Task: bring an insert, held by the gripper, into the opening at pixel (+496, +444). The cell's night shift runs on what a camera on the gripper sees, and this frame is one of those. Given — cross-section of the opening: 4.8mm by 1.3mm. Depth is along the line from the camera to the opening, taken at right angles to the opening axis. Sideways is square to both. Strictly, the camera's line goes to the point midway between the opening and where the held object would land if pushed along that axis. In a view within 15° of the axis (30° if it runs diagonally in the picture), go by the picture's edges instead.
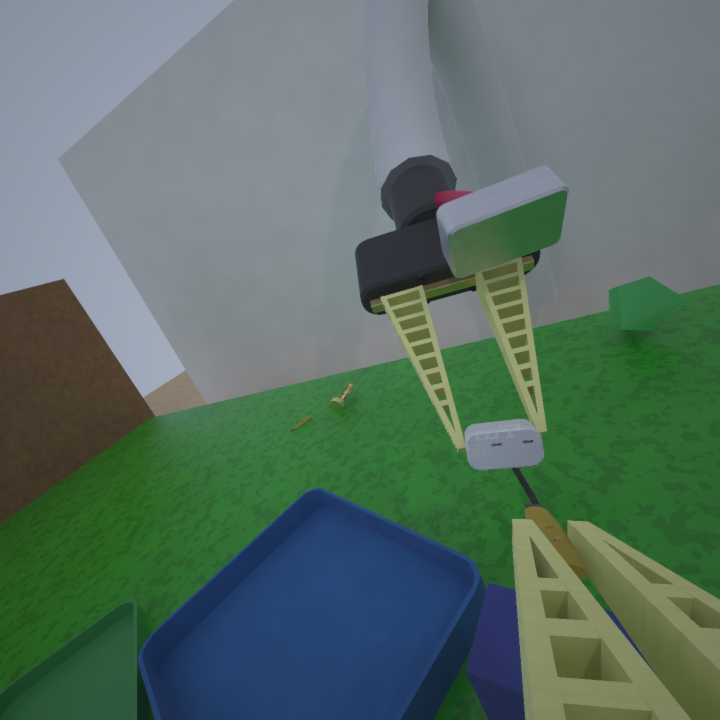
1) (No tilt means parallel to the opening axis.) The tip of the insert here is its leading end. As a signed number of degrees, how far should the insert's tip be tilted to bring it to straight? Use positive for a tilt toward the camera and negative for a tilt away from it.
+5°

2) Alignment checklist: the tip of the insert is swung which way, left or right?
left

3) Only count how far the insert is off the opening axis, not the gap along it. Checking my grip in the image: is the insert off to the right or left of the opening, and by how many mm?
Right, 3.7 mm

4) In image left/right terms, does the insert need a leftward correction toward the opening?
Yes

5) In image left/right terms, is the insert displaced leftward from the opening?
No

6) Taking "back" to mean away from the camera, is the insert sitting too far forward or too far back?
too far forward

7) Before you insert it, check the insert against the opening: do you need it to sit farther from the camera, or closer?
Farther

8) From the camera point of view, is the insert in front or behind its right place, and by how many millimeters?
In front, 4.8 mm
